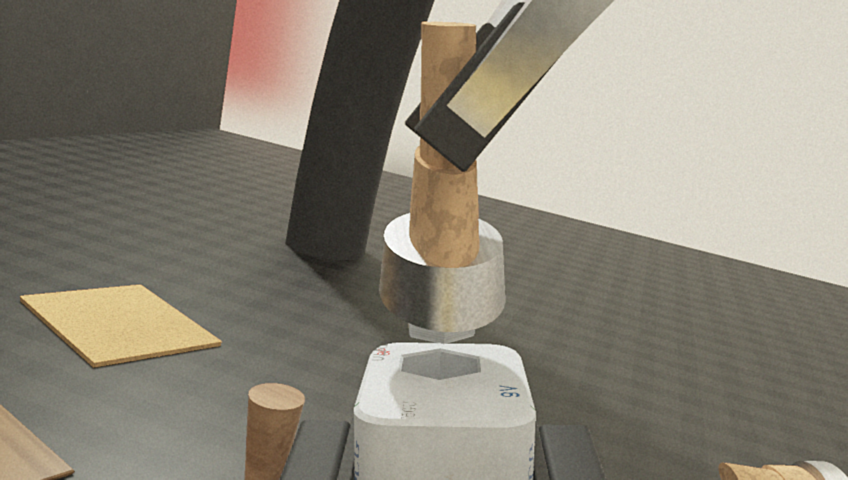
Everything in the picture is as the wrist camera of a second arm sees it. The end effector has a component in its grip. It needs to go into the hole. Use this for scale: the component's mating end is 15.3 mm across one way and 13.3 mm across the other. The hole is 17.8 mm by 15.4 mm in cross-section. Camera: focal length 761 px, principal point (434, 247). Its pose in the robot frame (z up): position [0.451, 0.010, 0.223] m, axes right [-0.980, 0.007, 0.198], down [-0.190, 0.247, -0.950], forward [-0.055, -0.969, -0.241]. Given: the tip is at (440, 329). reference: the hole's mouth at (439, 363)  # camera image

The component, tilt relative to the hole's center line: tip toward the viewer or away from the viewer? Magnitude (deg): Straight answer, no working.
away, 7.0°

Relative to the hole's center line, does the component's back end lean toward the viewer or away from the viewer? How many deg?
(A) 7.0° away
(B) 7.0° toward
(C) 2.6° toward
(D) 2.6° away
B

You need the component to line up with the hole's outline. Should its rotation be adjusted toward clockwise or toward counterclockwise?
It should be adjusted toward clockwise.

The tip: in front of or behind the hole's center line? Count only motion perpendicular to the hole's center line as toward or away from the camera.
behind

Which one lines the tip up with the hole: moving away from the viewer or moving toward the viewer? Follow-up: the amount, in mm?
toward, 3.7 mm

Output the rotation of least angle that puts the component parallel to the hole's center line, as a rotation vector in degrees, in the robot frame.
[7, 1, -1]

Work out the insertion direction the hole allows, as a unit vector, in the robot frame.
[-0.19, 0.06, -0.98]

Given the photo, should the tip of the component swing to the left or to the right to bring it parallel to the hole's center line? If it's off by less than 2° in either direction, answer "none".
none

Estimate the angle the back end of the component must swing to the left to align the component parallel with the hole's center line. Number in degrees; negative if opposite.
0.6
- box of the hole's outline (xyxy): [401, 349, 478, 378]
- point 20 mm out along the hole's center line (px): (441, 267)
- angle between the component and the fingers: 39.4°
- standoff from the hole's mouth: 6.0 mm
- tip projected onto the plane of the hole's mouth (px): (440, 357)
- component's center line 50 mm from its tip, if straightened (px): (444, 81)
